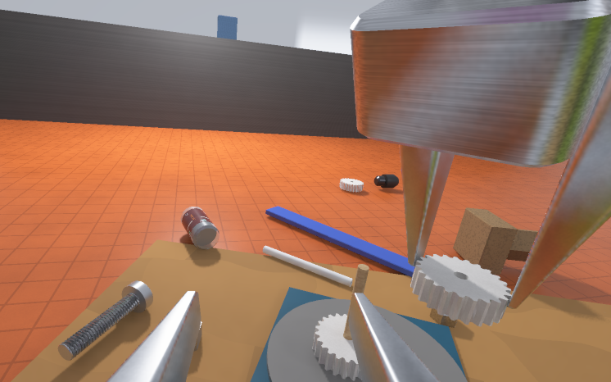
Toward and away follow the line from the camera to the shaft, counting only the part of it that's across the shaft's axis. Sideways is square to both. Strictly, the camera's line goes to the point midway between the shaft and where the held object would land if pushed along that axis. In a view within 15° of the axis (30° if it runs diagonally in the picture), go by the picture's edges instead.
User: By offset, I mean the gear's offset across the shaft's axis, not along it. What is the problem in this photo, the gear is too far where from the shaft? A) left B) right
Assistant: B
